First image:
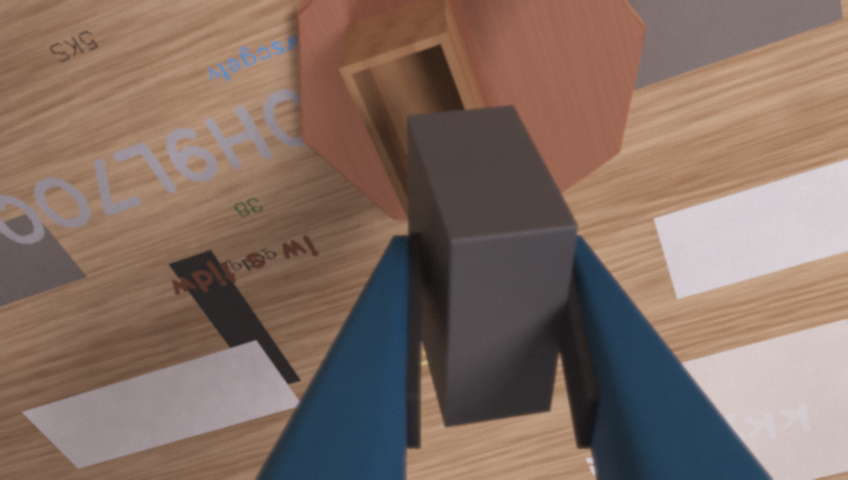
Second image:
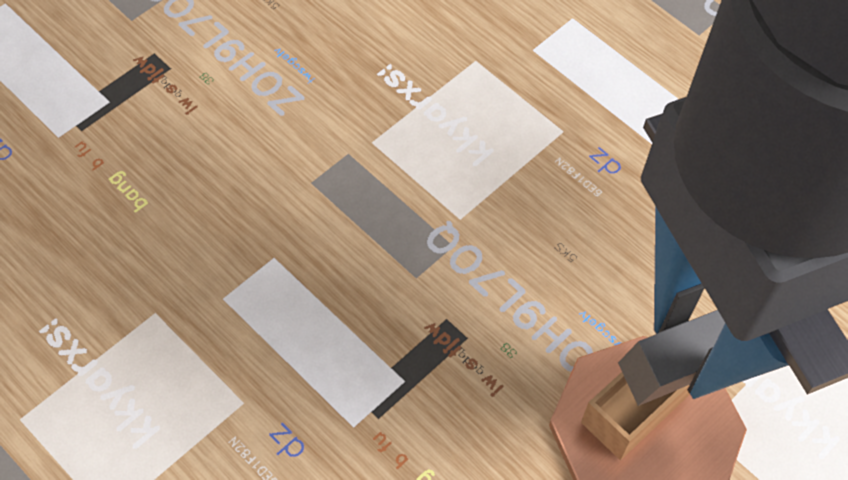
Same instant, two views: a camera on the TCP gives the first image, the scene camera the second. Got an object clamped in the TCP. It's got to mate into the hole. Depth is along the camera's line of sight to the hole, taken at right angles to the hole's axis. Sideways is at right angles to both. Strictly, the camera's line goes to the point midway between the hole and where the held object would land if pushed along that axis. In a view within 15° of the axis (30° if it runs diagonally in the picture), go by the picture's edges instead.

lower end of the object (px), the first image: (457, 204)
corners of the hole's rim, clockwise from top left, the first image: (351, 73), (440, 43), (500, 204), (420, 228)
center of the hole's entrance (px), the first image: (429, 142)
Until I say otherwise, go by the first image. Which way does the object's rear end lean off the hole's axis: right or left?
right
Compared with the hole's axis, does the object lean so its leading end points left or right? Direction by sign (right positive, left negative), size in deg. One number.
-11
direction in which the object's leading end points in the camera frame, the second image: [-0.08, 0.33, 0.94]
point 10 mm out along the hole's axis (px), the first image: (430, 168)
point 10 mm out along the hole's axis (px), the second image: (650, 377)
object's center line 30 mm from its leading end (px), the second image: (695, 346)
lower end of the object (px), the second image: (673, 365)
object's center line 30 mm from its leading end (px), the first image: (501, 322)
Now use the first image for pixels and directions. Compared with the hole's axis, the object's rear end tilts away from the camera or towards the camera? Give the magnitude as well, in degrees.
away, 3°
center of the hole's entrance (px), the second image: (645, 387)
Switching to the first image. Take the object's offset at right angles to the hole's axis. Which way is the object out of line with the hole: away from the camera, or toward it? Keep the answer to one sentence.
It is out of line toward the camera.
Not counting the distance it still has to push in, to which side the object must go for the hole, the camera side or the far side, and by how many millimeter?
To the far side, 3.2 mm.
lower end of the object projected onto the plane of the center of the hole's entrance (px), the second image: (658, 394)
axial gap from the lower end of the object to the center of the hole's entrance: 27.2 mm
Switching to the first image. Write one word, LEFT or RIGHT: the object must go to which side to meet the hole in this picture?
LEFT
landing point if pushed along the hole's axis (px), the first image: (452, 127)
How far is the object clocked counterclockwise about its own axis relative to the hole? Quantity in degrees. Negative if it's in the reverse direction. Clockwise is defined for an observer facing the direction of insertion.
-20
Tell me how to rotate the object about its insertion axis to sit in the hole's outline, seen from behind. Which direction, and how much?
Counterclockwise, 20 degrees
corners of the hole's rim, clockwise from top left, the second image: (594, 402), (661, 342), (695, 373), (629, 435)
